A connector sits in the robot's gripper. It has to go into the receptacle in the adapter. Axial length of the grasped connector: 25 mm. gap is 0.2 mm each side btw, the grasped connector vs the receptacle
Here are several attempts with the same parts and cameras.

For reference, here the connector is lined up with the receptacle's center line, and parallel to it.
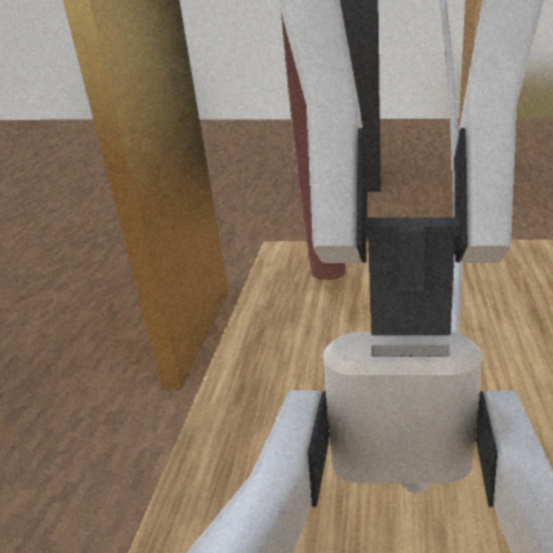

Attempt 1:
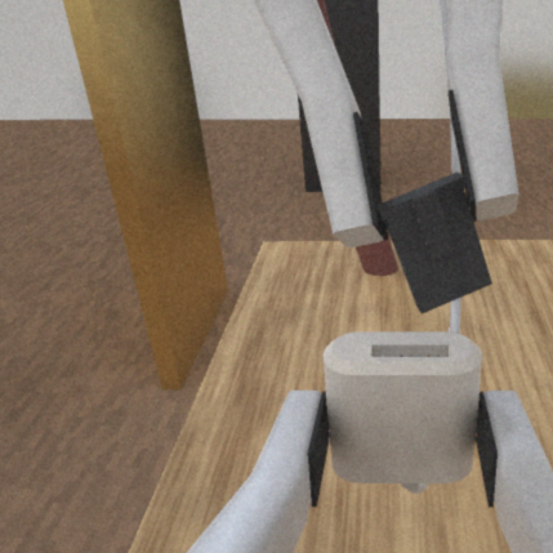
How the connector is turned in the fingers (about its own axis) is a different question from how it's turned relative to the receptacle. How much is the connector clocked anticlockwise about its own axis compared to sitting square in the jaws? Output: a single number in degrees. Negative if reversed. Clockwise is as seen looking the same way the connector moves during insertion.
14
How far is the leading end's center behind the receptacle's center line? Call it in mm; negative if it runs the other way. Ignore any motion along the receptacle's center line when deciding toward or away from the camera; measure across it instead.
6.5
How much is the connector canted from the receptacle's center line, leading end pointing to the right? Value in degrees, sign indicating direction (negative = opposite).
19

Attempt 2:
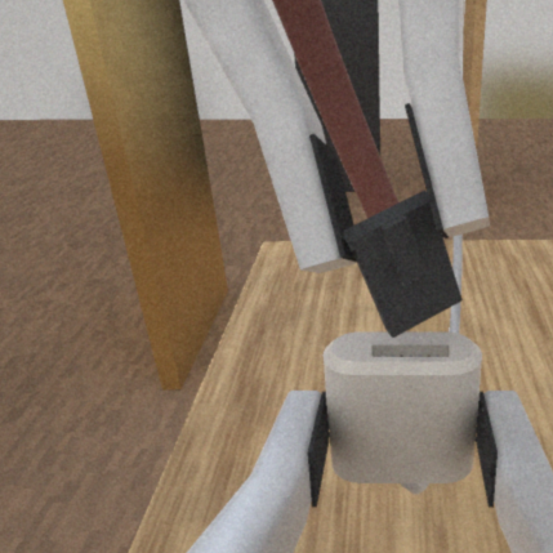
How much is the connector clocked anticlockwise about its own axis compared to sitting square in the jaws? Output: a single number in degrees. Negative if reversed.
23
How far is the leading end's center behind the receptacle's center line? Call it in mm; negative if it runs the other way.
-0.4
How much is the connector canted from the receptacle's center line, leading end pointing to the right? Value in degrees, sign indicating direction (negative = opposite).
17

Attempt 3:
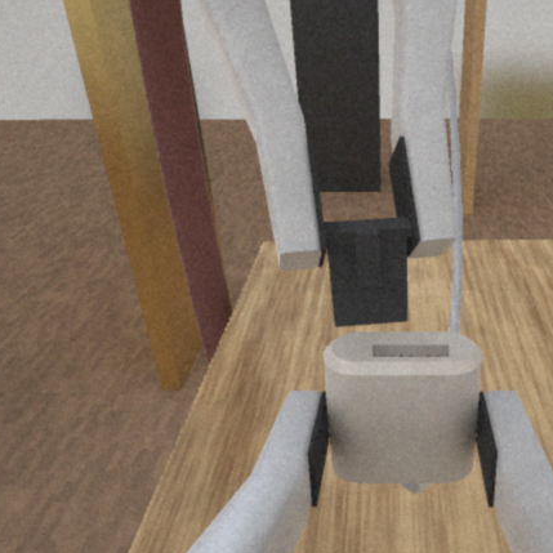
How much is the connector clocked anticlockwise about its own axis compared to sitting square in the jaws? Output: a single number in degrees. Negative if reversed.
-7
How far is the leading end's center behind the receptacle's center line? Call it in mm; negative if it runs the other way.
11.2
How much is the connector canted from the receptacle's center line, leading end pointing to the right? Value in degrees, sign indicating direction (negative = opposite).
1

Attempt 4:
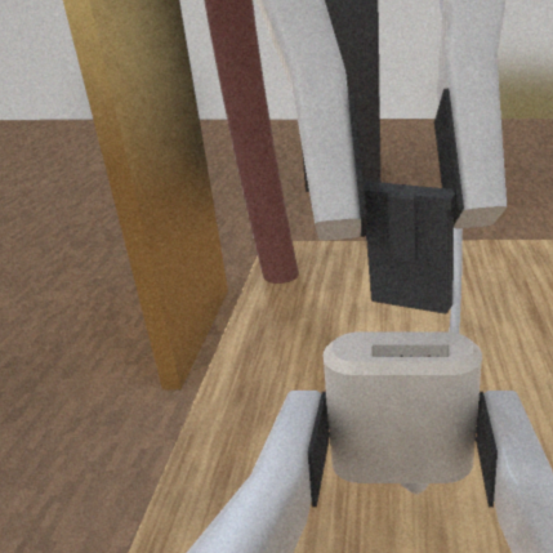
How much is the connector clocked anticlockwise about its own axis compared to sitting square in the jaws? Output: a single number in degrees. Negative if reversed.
-29
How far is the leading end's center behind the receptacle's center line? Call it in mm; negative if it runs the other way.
0.0
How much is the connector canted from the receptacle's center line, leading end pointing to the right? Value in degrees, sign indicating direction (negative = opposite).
2

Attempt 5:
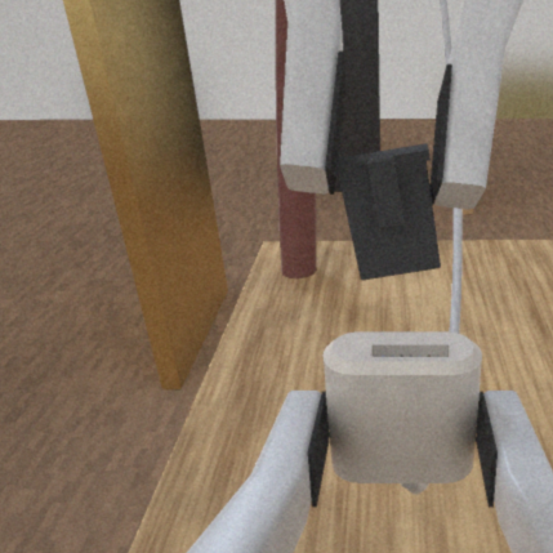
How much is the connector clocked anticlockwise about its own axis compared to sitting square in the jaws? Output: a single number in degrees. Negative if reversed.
2
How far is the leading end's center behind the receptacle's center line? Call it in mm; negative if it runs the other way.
4.3
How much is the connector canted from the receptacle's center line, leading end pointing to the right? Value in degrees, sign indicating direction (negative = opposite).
9

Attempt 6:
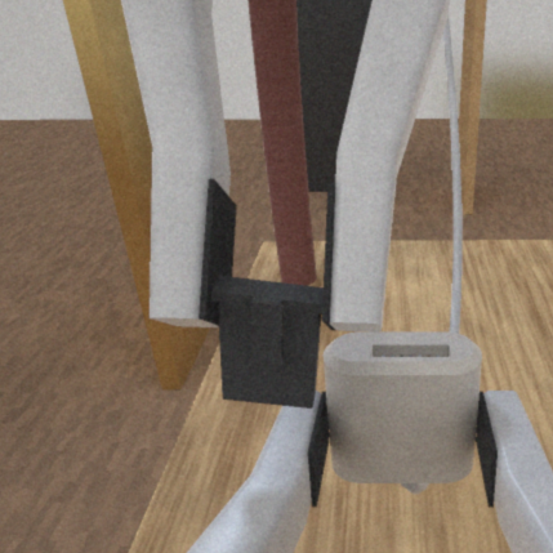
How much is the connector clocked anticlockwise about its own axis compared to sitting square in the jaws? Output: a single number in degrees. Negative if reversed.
0
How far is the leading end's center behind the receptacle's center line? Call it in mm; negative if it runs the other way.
-14.9
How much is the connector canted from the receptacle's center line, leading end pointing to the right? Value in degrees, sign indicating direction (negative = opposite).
-7
